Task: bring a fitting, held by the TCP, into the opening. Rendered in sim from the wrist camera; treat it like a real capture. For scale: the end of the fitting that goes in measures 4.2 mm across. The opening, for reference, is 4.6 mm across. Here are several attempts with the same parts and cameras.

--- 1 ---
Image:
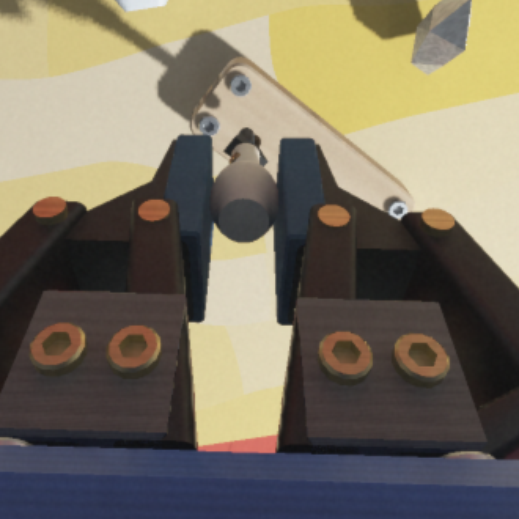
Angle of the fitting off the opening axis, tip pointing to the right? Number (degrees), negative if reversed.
0
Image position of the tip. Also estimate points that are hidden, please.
(246, 134)
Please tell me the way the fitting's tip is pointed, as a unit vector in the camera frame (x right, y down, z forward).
[0.01, -0.41, 0.91]

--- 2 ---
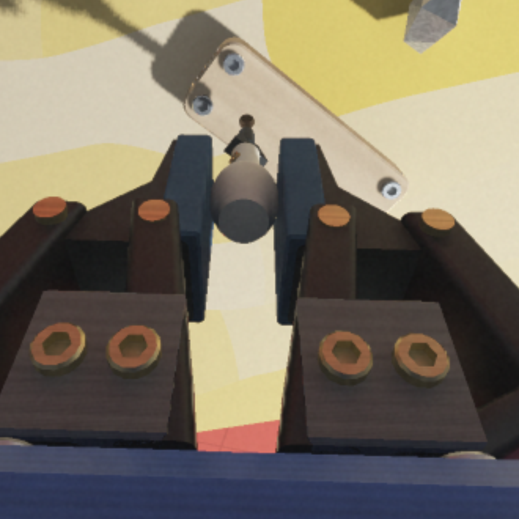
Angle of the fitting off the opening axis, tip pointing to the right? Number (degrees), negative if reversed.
0
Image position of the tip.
(246, 133)
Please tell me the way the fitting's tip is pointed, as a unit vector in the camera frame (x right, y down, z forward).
[0.01, -0.41, 0.91]

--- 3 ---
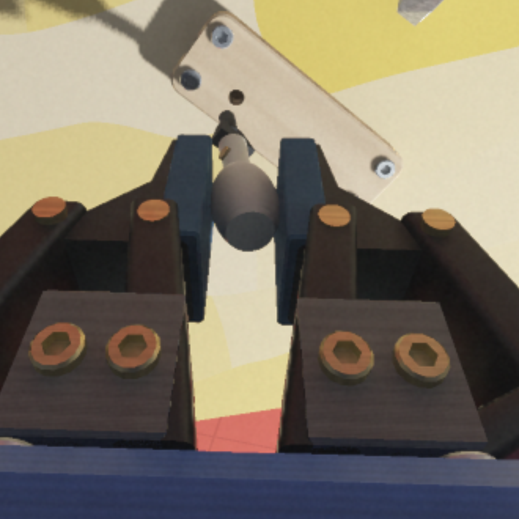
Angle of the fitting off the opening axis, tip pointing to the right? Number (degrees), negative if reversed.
-7
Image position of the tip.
(226, 116)
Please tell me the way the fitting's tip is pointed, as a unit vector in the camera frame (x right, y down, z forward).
[-0.11, -0.53, 0.84]

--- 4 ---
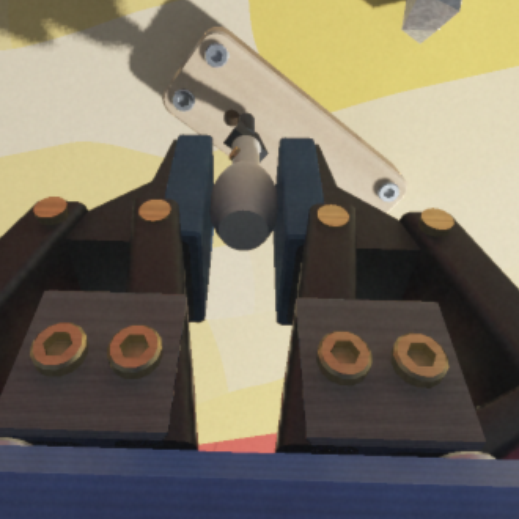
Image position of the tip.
(246, 119)
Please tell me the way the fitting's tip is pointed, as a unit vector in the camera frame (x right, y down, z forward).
[0.01, -0.52, 0.86]

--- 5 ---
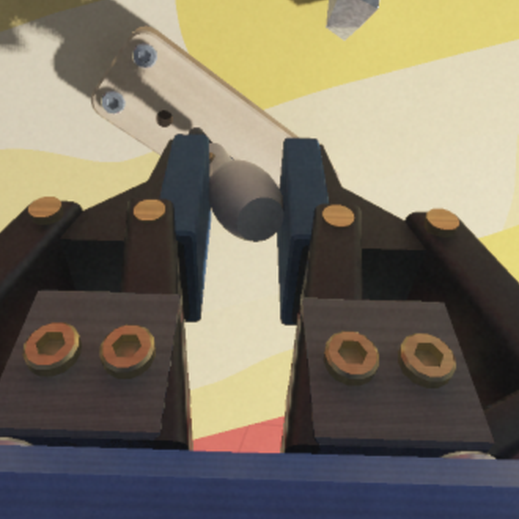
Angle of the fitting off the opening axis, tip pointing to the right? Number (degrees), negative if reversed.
-11
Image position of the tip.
(195, 134)
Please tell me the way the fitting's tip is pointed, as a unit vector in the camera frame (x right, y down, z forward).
[-0.31, -0.40, 0.86]

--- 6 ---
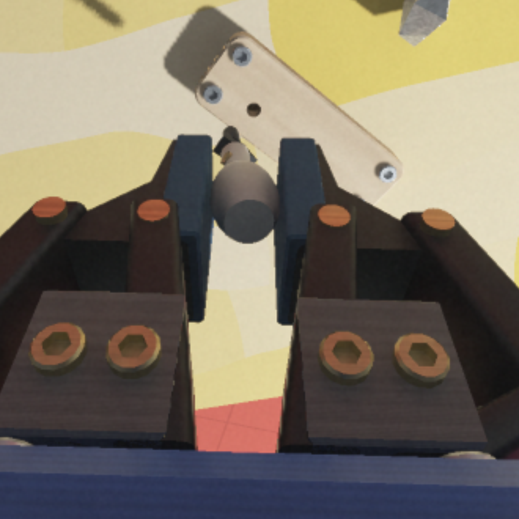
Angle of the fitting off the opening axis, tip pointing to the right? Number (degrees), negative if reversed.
-6
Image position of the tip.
(230, 132)
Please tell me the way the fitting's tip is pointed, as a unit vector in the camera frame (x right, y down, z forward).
[-0.09, -0.42, 0.90]

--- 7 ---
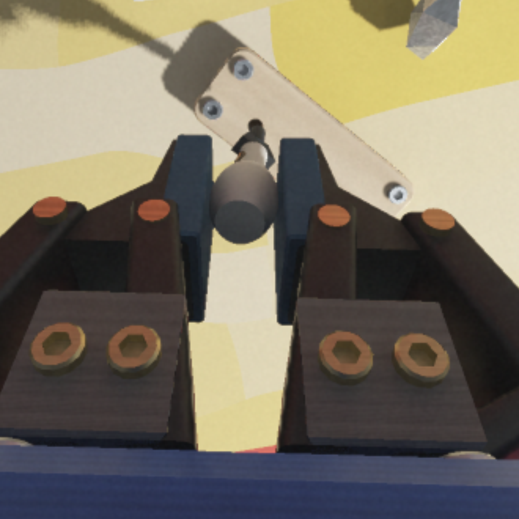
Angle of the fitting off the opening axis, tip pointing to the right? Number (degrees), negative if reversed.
4
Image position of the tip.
(257, 132)
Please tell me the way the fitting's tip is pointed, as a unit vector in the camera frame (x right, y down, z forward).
[0.09, -0.43, 0.90]

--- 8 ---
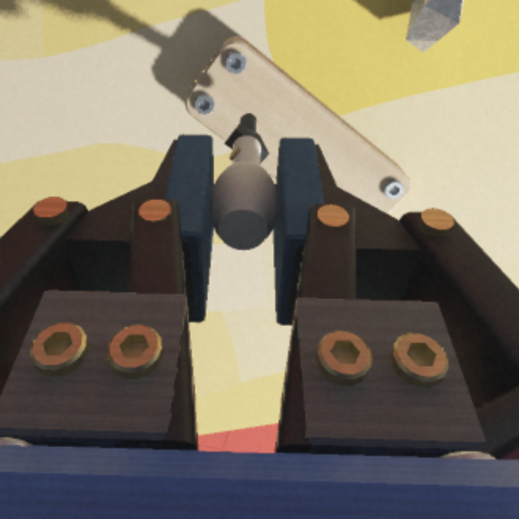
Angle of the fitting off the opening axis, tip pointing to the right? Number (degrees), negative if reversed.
1
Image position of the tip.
(248, 120)
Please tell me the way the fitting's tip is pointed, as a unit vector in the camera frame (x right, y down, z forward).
[0.02, -0.51, 0.86]
